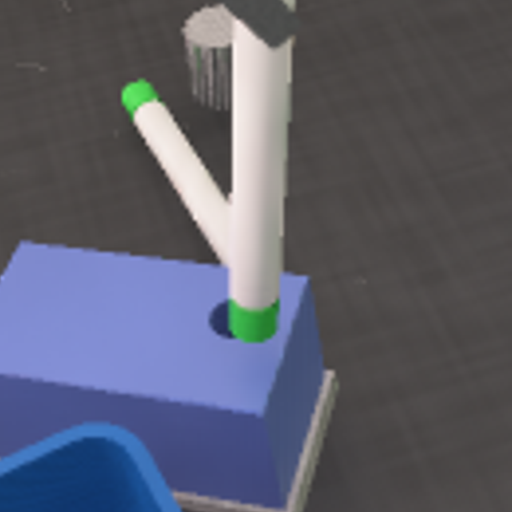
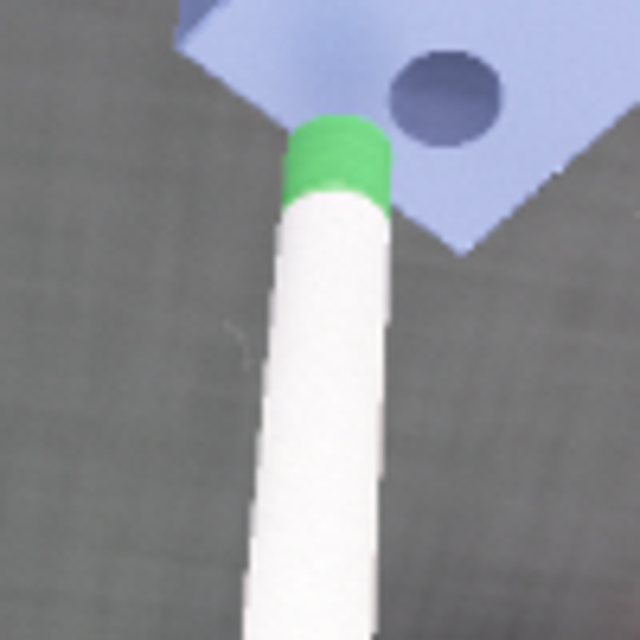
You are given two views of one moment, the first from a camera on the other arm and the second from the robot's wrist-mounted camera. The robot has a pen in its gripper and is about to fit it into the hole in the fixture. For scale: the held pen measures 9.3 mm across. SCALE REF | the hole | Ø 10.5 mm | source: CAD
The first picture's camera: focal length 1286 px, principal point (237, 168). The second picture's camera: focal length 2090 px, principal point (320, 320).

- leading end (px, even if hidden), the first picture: (253, 328)
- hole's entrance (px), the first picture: (234, 317)
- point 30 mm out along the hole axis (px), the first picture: (210, 213)
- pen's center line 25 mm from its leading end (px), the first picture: (256, 236)
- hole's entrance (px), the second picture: (445, 99)
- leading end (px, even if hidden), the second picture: (339, 145)
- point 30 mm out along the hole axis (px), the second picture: (464, 306)
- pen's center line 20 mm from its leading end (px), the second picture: (328, 312)
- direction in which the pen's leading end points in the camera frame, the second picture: [0.05, -0.74, 0.67]
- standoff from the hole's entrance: 6.3 mm
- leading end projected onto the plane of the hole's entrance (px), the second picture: (339, 106)
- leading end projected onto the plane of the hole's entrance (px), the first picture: (258, 348)
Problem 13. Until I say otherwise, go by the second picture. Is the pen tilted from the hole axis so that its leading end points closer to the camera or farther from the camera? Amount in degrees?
8.4° closer
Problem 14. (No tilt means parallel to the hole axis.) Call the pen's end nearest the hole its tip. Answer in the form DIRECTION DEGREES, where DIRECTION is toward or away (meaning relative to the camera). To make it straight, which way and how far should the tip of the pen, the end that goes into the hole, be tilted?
away 8.4
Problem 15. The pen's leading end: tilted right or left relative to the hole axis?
right
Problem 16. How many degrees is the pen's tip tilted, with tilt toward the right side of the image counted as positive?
3.7°
